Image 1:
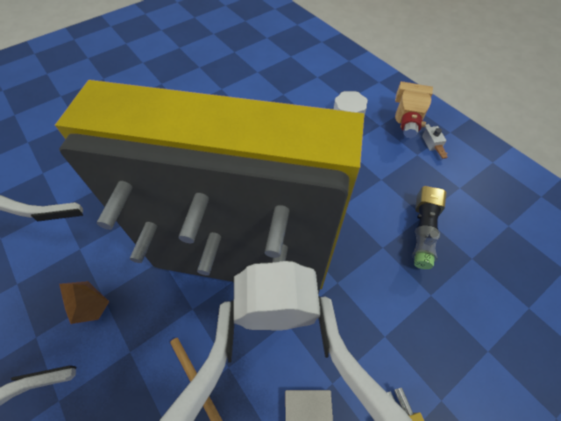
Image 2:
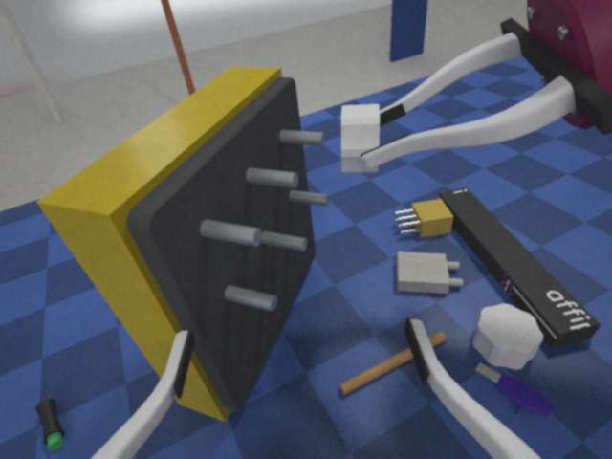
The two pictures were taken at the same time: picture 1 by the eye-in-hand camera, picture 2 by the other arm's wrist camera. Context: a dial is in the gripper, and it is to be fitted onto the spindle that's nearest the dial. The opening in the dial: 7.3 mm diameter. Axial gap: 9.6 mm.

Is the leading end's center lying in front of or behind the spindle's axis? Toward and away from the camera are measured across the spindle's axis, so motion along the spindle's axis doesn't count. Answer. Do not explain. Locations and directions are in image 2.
behind
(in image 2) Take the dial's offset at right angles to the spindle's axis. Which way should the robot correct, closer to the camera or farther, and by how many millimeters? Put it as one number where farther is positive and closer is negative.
-3.3 mm
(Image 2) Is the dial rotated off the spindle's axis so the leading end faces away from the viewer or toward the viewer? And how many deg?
toward, 12.1 degrees
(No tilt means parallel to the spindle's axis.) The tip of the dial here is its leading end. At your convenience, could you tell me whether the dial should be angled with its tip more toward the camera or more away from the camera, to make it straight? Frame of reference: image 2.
Away
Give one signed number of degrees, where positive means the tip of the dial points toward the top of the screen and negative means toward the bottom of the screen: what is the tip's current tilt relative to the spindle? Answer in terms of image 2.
-5.8
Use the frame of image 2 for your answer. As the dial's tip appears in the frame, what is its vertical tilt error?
Tip tilted down
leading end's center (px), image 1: (275, 277)
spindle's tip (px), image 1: (272, 254)
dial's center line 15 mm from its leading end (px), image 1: (276, 312)
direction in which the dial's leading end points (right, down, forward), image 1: [-0.05, -0.86, 0.52]
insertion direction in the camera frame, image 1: [0.19, -0.84, 0.51]
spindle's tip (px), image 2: (322, 139)
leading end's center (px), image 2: (342, 140)
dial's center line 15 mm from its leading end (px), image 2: (371, 139)
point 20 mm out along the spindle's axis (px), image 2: (360, 142)
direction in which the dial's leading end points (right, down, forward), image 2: [-0.99, -0.01, 0.16]
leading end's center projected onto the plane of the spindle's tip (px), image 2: (324, 139)
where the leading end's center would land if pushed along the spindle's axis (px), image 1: (279, 256)
